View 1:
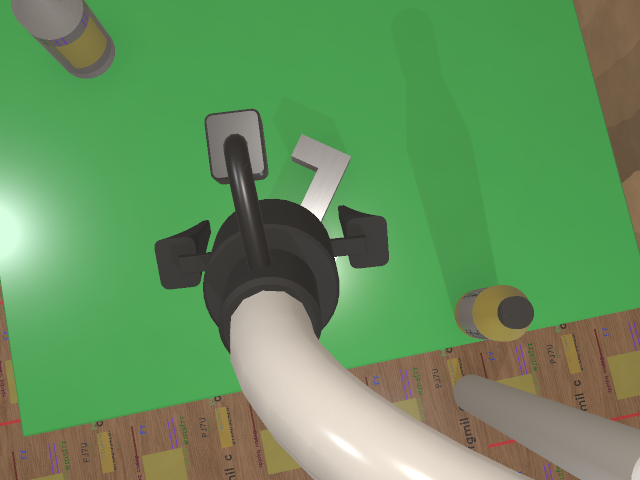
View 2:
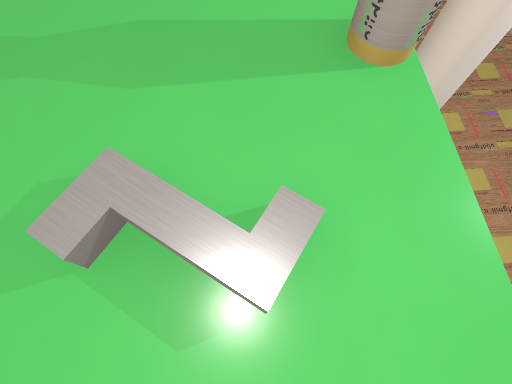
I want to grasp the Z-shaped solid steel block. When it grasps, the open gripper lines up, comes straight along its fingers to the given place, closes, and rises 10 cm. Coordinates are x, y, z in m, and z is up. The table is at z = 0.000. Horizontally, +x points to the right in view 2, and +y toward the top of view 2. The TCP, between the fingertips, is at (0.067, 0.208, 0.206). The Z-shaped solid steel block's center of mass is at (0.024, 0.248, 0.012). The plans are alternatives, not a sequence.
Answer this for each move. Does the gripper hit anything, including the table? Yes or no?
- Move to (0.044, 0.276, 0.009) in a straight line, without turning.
Yes
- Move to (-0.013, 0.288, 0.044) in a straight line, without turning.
No
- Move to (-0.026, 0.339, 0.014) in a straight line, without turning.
Yes
